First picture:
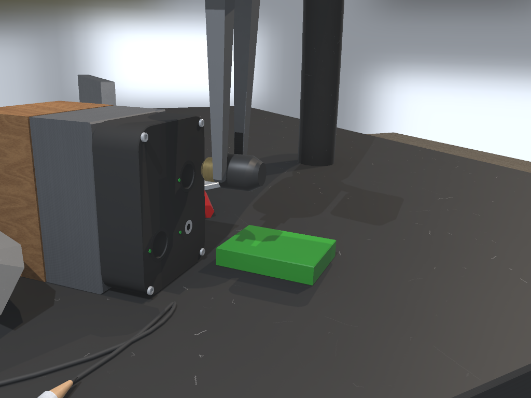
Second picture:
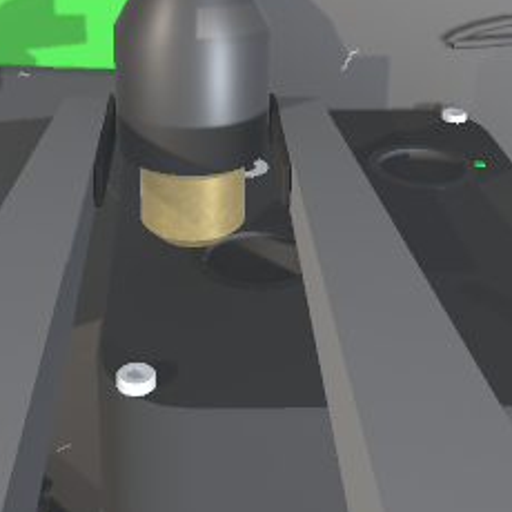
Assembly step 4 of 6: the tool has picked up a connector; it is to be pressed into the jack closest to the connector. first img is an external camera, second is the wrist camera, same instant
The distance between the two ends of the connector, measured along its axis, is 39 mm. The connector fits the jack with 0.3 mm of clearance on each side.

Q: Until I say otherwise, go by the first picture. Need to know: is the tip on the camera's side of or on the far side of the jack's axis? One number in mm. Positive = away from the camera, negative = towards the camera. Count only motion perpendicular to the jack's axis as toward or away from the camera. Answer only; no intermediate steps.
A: 8.6
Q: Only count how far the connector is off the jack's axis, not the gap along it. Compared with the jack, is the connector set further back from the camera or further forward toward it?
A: Further back
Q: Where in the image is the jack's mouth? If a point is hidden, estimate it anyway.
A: [187, 176]
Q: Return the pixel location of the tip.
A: [204, 169]
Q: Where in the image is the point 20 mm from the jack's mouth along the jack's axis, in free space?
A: [217, 180]
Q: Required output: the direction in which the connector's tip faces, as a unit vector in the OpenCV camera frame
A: [-0.94, -0.11, 0.34]
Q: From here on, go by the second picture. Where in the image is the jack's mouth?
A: [256, 256]
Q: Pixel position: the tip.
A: [193, 228]
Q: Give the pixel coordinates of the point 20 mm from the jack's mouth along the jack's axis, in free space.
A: [259, 136]
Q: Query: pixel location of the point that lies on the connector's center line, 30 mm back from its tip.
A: [191, 36]
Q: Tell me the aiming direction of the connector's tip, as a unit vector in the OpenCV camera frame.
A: [0.01, 0.95, 0.31]
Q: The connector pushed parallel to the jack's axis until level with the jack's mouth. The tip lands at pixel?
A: [193, 268]
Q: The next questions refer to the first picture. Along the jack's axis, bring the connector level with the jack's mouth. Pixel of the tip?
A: [195, 167]
